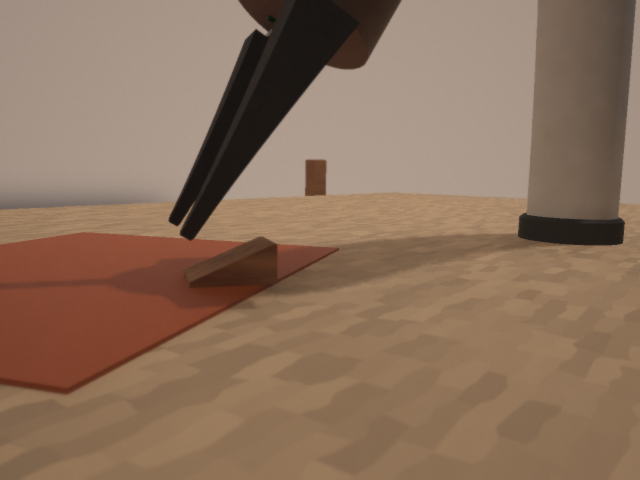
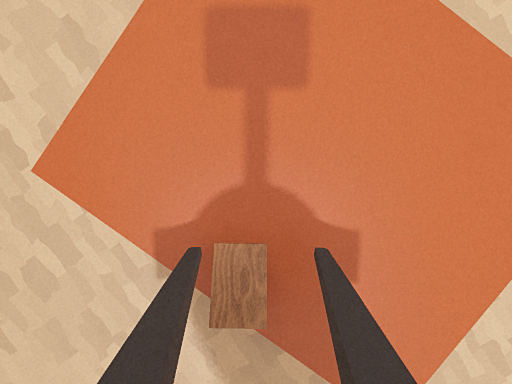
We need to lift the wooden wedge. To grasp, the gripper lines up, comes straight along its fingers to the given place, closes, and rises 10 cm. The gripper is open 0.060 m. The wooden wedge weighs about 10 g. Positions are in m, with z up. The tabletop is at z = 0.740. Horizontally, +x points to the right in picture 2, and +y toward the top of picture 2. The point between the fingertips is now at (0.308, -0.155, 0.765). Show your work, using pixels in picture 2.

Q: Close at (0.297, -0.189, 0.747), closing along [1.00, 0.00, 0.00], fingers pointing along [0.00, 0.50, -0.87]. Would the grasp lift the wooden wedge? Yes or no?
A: Open fingertips: (190, 295) and (288, 295)
Their height above the table: 0.007 m
Way in: clear.
The fingers overlap it by 0.018 m from their tips.
Width at the pads: 0.032 m
Once gripped, the pads press on it head-on.
Weight: about 10 g
Center of mass: (239, 289)
The pads can hold that.
Answer: Yes
